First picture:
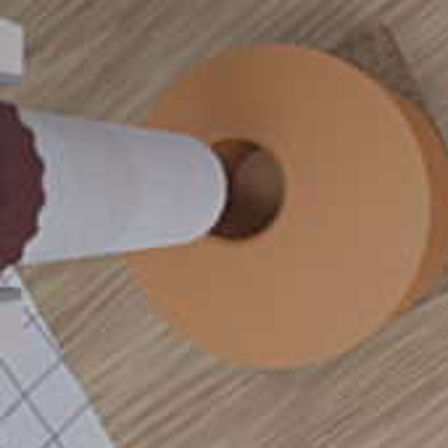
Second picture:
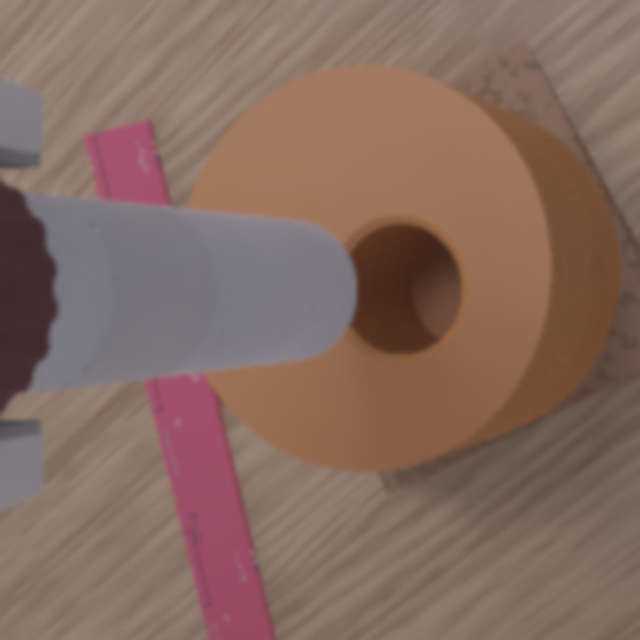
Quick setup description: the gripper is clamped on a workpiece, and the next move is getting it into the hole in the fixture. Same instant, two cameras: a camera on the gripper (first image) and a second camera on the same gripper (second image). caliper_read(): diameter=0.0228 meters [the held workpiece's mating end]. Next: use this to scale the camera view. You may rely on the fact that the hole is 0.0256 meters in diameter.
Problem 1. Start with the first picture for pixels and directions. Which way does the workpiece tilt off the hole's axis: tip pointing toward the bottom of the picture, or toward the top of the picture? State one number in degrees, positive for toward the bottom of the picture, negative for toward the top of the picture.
0
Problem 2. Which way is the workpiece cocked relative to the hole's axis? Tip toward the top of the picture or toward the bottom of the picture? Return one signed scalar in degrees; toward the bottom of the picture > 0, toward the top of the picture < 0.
0
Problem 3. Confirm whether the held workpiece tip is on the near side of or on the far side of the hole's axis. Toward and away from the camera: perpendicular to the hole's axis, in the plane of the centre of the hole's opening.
near side
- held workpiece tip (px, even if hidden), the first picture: (175,188)
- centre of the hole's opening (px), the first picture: (231,189)
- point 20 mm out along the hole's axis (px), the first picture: (204,189)
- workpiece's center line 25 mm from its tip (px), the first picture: (125,188)
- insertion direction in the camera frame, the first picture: [0.24, 0.01, 0.97]
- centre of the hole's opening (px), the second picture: (397,289)
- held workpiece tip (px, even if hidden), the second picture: (295,290)
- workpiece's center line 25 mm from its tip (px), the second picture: (217,291)
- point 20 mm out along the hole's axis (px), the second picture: (354,289)
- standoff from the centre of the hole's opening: 40.9 mm
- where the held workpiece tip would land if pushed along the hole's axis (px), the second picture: (391,289)
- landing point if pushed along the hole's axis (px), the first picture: (236,189)
